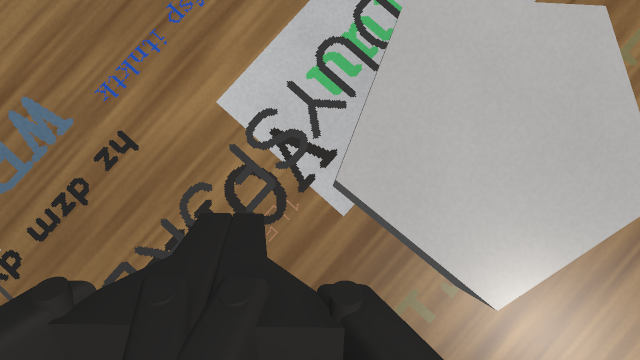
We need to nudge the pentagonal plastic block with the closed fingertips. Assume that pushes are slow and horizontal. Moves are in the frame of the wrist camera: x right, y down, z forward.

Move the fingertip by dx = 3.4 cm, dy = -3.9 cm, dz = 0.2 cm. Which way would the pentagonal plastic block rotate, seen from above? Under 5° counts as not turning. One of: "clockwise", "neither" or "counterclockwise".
clockwise

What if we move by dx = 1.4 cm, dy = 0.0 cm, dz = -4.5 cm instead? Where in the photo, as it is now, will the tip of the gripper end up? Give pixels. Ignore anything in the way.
(294, 348)
